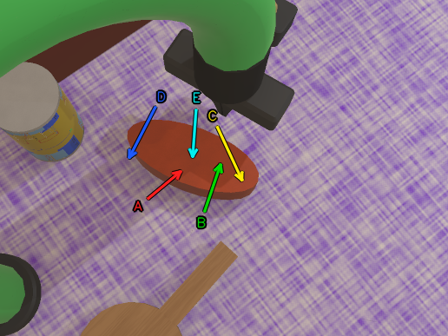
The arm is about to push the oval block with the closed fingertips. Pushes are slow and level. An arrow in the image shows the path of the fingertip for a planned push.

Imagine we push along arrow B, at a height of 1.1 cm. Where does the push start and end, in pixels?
From (204, 211) to (220, 164)

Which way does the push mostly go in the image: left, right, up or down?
up

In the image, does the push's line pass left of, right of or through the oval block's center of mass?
Right of it

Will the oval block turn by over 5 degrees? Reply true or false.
true
